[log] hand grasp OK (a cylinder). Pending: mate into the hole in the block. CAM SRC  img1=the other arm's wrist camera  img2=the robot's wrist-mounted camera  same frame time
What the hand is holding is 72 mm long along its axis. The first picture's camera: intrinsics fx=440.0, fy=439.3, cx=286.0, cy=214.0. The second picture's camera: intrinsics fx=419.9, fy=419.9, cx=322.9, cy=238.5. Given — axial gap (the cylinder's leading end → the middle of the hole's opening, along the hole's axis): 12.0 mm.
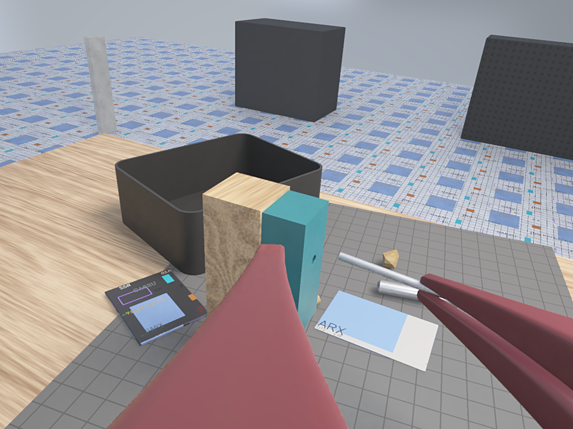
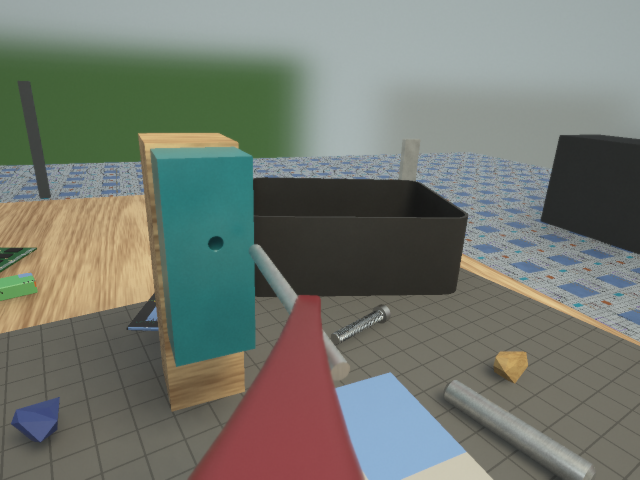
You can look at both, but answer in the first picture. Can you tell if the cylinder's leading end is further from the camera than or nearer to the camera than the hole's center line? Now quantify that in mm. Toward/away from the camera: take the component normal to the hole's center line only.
9.6 mm further
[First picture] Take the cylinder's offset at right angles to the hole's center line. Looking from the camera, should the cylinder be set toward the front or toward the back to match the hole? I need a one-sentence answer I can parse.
It should be set toward the front.
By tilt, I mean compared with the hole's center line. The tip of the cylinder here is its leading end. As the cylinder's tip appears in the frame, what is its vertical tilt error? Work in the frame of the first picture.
Tip tilted up
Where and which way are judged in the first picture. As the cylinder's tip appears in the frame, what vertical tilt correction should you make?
Tip tilted down
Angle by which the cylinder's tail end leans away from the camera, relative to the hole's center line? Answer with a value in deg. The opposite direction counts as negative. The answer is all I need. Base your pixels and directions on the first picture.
0
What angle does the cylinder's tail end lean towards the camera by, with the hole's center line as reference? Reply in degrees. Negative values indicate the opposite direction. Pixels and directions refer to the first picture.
0
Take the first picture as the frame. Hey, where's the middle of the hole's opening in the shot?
(313, 259)
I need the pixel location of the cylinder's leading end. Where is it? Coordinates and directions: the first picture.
(339, 255)
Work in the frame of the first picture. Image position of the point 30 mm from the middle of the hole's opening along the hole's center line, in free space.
(362, 275)
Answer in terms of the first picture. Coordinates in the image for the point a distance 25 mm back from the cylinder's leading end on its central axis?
(379, 270)
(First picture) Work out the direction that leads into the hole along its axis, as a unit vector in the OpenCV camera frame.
[-0.90, -0.26, 0.36]
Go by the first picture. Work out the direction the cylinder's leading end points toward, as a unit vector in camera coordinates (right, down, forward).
[-0.88, -0.31, 0.37]
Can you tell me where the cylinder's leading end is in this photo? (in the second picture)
(255, 250)
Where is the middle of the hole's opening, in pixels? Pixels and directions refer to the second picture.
(215, 243)
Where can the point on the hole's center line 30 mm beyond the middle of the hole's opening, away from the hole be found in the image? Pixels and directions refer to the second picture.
(236, 274)
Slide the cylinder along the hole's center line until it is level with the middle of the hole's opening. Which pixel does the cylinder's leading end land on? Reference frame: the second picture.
(246, 240)
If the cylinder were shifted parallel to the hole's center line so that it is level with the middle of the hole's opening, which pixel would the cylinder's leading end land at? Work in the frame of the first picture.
(321, 250)
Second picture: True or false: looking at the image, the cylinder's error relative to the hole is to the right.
True
